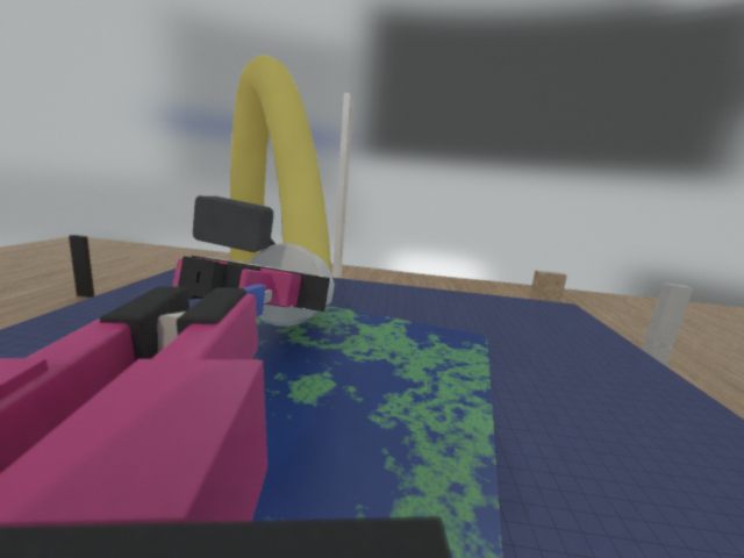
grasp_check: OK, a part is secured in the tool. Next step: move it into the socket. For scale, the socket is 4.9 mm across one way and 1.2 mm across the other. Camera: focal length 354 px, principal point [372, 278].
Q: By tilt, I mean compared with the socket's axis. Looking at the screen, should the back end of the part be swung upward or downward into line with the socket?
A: upward

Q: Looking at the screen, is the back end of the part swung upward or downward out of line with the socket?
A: downward

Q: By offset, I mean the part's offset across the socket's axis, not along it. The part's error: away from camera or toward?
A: Toward the camera.

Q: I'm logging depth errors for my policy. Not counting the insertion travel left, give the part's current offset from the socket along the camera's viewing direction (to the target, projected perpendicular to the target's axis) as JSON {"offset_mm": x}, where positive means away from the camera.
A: {"offset_mm": -31.5}

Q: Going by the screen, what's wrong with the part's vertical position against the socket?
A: It's low
